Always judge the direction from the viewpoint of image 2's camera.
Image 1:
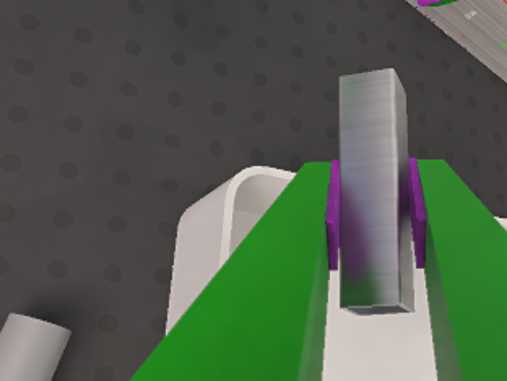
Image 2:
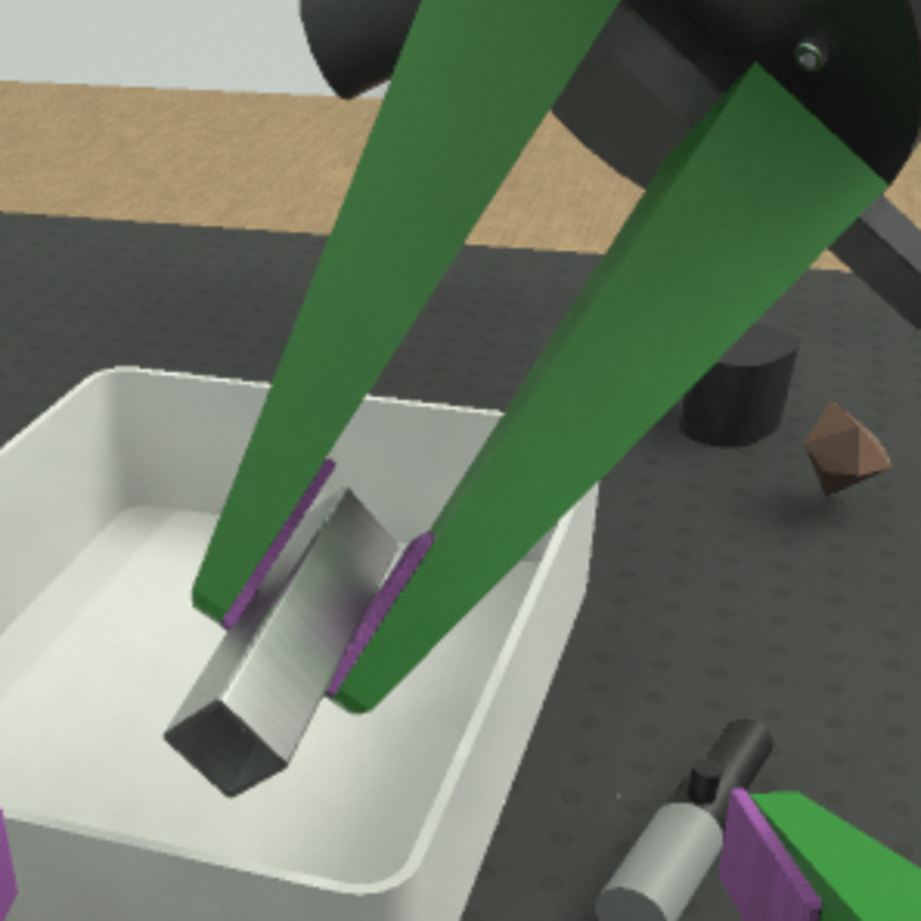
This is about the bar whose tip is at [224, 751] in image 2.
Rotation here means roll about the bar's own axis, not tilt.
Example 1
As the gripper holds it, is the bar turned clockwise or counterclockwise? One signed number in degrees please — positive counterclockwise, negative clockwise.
-15
